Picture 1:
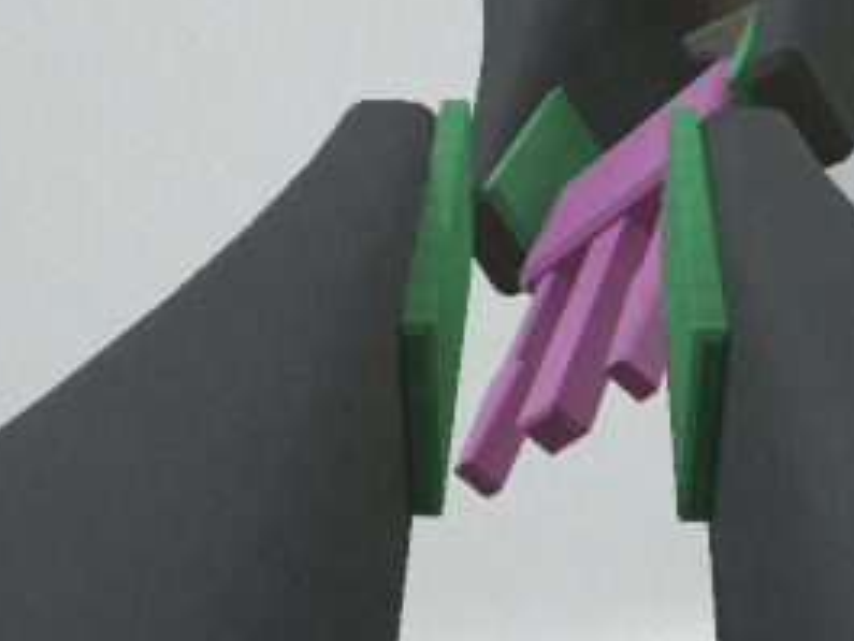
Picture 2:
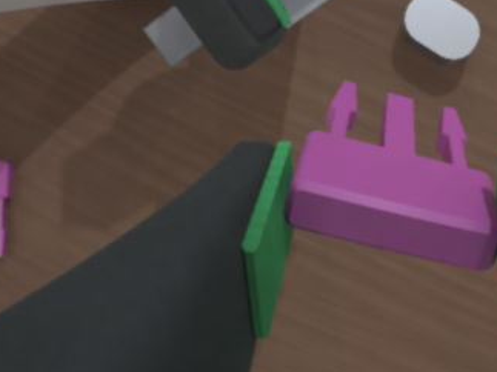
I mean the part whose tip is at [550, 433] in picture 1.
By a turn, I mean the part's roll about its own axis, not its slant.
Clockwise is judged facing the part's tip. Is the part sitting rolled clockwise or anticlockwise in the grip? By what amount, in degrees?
14° anticlockwise
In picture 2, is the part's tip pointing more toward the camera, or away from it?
Away
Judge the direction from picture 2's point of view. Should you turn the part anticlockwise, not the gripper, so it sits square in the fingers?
Yes
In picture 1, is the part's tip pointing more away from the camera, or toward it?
Toward
